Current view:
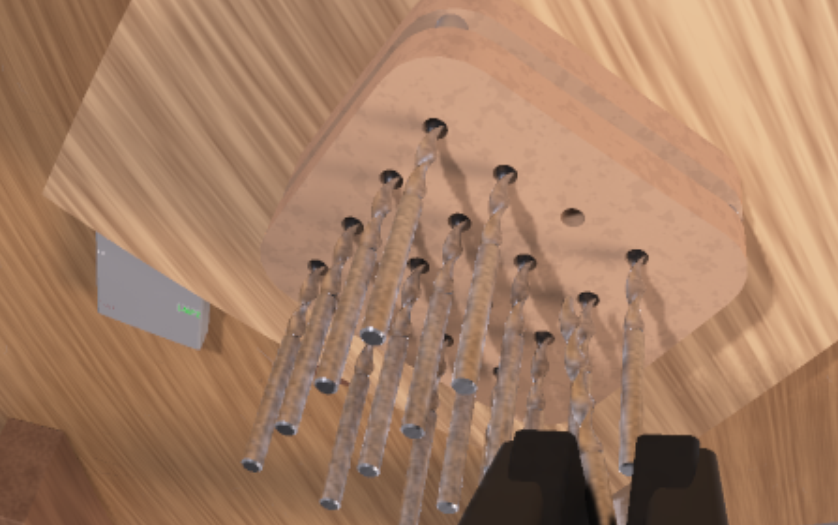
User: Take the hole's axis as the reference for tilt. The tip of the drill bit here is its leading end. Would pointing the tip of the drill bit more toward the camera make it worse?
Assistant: No

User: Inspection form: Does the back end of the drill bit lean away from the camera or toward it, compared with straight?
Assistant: The back end leans 8° toward the camera.

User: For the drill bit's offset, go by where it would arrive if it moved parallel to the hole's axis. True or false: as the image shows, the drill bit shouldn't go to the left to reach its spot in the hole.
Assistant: False

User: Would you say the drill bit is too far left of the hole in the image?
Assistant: No

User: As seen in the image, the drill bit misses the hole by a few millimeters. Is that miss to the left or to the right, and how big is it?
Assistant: To the right, 0.6 mm

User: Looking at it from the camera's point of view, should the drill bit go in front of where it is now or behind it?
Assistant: front

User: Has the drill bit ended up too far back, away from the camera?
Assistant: Yes

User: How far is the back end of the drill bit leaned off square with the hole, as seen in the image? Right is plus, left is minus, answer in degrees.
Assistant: 9°

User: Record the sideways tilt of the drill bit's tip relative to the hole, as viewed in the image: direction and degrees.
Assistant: Left, 9°
